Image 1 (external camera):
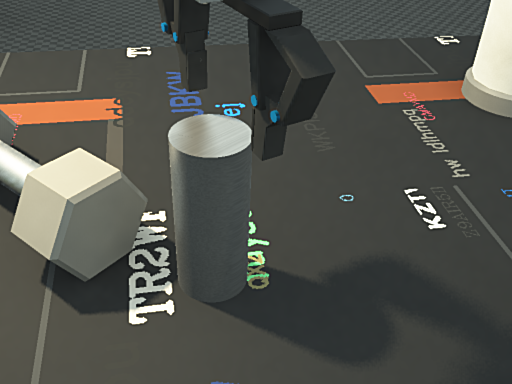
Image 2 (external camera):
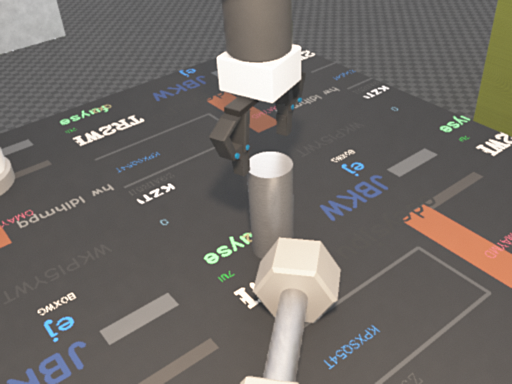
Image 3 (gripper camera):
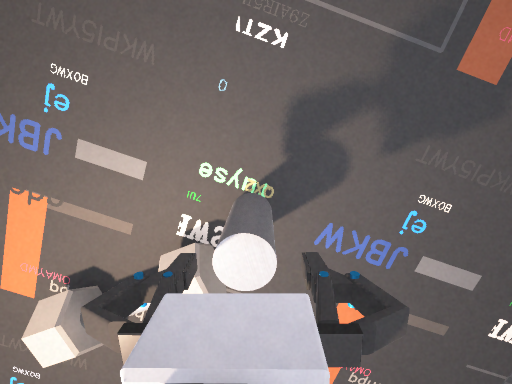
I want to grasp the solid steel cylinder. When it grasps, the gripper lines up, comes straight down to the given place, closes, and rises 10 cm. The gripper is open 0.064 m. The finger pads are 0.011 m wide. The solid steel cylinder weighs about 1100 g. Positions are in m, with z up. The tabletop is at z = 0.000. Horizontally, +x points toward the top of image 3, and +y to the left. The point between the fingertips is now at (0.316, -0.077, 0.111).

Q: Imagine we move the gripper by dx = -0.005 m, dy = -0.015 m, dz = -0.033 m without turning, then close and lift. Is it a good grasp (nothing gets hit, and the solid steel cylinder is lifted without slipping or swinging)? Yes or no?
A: No
